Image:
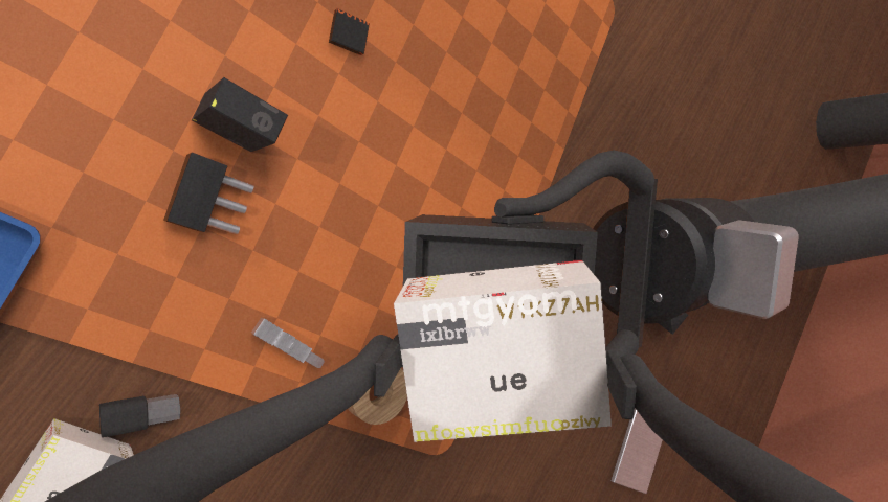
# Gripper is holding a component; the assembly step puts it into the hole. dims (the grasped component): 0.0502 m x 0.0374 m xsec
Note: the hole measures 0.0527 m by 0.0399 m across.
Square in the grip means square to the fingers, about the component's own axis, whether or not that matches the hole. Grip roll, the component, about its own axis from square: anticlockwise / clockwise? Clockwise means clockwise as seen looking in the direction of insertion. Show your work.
Across its leading end, its midline runs from [416, 339] to [587, 323]
Square in the fingers, that would run from [415, 326] to [587, 336]
So it's rolled about 9° anticlockwise
Answer: anticlockwise
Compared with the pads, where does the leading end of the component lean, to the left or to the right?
left
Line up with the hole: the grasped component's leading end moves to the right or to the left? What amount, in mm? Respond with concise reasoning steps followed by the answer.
Leading end at [500, 331], hole at [495, 302]
Gap along the axis ≈ 30.1 mm
Pushed straight in, it lands at [502, 307]
Its miss has a component of 7.5 px to the right
Scale that way ≈ 2.91 px/mm
Offset = 7.5 / 2.91 = 2.6 mm
Answer: left, 2.6 mm
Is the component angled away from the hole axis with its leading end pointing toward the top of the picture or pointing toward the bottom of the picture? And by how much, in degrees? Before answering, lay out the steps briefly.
Leading end at [500, 331]
20 mm back along its center line: [502, 357]
If it were straight, that would be at [498, 352]
The difference has a component of 4.7 px toward the bottom of the picture
At about 3.74 px/mm, that's 4.7 / 3.74 = 1.3 mm
Its tail end leans asin(1.3 / 20) = 4° that way, so its leading end points toward the top of the picture
Answer: up, 4°
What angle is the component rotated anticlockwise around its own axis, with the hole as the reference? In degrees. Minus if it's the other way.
+9
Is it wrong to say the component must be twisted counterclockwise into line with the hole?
Yes
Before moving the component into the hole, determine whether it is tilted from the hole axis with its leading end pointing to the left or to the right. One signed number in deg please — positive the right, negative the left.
-3
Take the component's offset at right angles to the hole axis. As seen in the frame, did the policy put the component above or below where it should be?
Below
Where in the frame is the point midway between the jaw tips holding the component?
[503, 356]
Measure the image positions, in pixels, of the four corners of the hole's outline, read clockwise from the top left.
[422, 240], [577, 249], [568, 363], [417, 351]
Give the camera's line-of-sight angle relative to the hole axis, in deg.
13°
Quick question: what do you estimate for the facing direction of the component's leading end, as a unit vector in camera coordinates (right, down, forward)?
[0.07, -0.19, 0.98]
